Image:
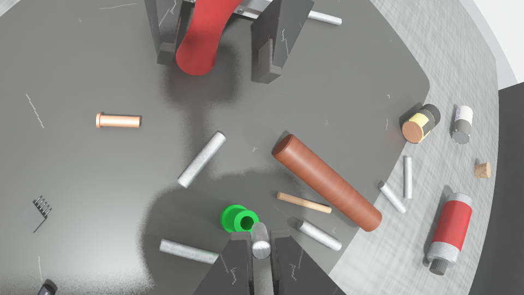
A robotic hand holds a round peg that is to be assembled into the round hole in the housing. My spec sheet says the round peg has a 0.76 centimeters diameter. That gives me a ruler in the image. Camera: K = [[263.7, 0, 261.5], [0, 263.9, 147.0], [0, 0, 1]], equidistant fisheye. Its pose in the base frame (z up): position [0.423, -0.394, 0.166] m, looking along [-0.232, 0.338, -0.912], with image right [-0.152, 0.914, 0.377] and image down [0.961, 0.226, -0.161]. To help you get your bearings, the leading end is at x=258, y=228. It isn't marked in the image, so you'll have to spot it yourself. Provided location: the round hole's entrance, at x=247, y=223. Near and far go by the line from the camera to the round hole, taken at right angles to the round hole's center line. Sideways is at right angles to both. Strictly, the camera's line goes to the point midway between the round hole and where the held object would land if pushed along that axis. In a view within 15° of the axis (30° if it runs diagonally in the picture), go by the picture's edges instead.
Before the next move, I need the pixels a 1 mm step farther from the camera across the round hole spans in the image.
1.7

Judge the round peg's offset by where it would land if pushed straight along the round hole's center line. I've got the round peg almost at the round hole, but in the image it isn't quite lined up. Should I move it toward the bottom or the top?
top

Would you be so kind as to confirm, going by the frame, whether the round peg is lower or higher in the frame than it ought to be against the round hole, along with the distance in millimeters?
Lower, 1.0 mm

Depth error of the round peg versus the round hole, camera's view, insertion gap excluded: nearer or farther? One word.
farther

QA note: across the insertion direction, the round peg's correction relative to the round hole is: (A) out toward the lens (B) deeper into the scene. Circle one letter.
A

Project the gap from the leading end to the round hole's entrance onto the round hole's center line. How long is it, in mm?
10.8 mm

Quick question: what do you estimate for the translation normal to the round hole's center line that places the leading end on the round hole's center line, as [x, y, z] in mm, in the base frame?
[-1.5, -3.0, 0.0]

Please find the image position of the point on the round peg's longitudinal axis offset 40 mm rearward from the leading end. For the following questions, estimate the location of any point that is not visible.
x=261, y=250

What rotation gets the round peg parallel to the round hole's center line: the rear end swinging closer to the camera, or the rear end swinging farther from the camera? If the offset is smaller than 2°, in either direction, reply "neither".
farther

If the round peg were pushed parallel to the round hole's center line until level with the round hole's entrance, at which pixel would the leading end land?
x=251, y=226

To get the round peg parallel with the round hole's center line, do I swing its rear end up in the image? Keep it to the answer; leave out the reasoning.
yes

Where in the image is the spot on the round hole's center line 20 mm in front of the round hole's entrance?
x=260, y=227

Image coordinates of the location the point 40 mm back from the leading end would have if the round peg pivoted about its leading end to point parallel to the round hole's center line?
x=296, y=240

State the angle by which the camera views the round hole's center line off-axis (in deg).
20°

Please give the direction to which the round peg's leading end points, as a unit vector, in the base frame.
[-0.13, 0.33, -0.94]

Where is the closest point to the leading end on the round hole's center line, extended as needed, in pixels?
x=253, y=225

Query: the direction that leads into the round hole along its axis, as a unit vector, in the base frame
[0.00, 0.00, -1.00]
